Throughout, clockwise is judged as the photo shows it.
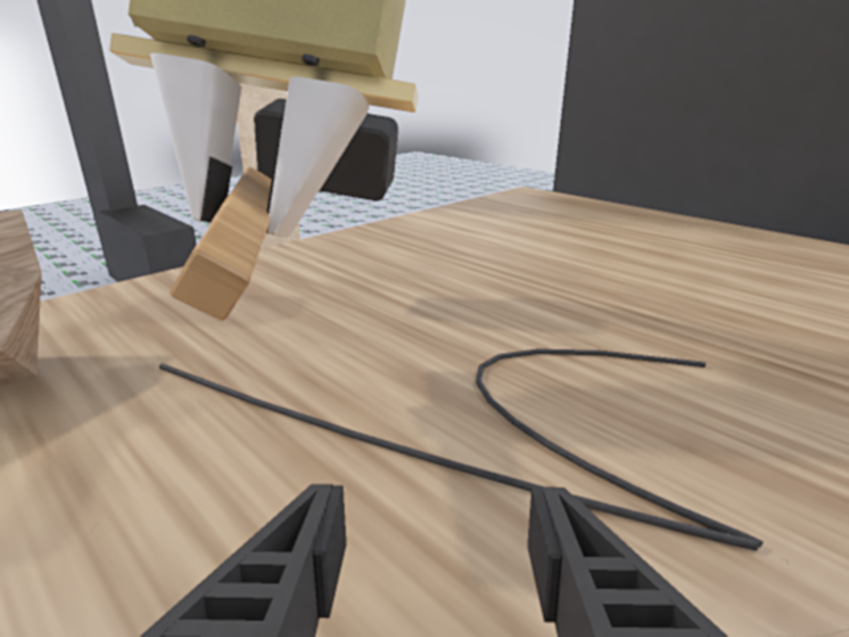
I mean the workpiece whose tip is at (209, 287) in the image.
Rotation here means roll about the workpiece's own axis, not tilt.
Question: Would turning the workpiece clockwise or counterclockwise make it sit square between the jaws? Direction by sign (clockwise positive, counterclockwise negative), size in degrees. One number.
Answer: -28
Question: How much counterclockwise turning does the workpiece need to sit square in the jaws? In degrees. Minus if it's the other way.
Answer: 28
